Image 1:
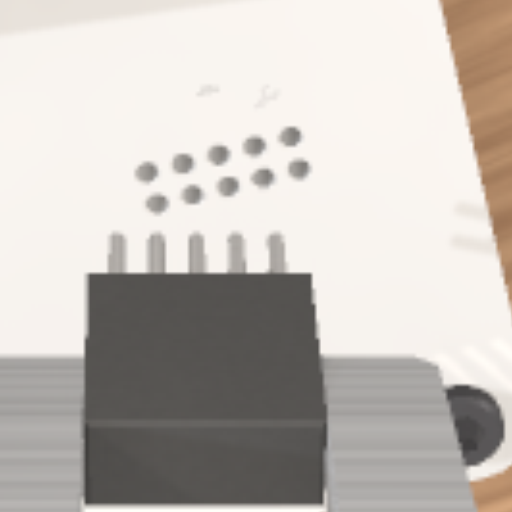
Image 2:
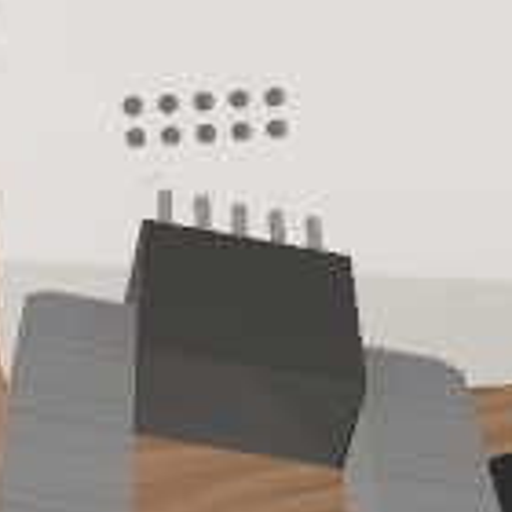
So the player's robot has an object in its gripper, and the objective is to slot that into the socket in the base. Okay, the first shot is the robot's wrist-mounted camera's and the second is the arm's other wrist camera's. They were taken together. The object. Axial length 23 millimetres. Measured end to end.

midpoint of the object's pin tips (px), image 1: (196, 256)
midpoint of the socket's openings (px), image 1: (223, 172)
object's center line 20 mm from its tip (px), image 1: (203, 434)
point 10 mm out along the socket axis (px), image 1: (227, 243)
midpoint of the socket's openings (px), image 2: (205, 118)
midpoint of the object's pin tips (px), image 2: (235, 225)
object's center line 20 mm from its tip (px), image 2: (241, 383)
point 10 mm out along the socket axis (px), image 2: (206, 185)
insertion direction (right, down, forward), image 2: [0.00, -0.54, 0.84]
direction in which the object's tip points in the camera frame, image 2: [0.00, -0.53, 0.85]
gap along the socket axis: 13.3 mm
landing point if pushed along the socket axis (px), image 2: (231, 134)
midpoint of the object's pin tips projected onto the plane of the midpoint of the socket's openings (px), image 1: (192, 160)
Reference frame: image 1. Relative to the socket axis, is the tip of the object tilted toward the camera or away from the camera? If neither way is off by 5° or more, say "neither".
neither
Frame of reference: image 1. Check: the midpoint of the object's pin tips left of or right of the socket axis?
left
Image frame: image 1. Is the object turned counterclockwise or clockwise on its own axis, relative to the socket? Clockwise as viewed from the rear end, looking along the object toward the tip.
clockwise
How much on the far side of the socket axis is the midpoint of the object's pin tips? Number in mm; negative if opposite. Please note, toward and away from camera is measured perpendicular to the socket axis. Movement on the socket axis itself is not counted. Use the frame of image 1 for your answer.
-1.0
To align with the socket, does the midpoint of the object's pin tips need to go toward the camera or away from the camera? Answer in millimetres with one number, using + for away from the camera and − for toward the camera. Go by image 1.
1.0
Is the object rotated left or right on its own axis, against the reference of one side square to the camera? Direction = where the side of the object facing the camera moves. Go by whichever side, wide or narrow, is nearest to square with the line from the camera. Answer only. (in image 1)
right
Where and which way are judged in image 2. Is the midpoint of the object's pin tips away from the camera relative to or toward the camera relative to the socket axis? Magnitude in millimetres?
away, 1.3 mm
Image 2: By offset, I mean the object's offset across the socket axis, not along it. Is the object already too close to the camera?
No
